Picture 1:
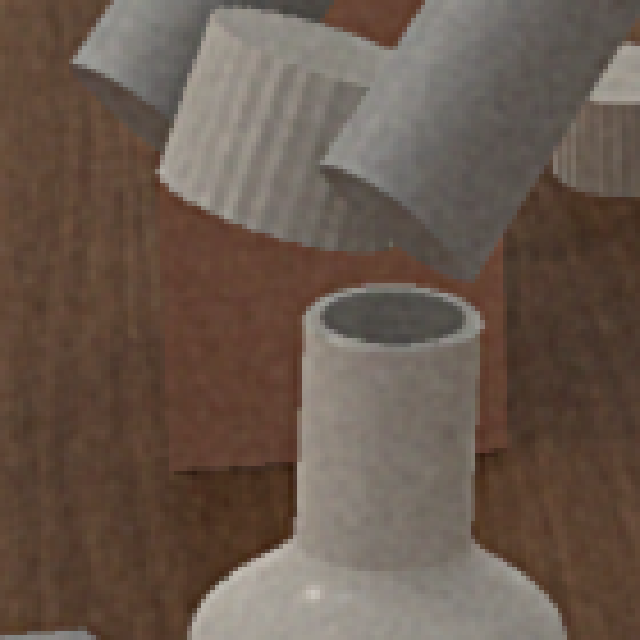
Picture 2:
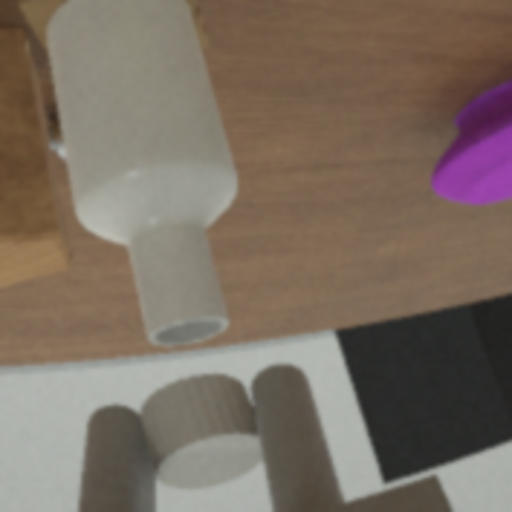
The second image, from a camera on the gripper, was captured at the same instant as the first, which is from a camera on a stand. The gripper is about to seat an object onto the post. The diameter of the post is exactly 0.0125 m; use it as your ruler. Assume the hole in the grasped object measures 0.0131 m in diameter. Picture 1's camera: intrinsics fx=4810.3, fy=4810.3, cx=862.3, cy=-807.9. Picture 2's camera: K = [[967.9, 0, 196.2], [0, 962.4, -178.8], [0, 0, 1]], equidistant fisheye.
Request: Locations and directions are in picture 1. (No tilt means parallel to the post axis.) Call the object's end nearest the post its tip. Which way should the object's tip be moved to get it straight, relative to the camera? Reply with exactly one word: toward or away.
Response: away

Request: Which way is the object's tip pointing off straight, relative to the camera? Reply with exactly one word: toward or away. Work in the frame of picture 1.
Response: toward

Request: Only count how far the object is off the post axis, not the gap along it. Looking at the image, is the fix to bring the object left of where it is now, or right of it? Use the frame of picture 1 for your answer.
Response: The fix is to bring it right.

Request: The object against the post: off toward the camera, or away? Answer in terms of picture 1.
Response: toward the camera

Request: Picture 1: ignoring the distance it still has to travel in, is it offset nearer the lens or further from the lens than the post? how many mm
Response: nearer the lens, 4 mm

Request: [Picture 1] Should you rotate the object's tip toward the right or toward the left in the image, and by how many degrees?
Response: Toward the right, 16°

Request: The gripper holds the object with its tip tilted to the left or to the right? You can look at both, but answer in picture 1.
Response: The tip is tilted to the left.

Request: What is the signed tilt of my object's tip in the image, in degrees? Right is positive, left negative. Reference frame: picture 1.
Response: -16°
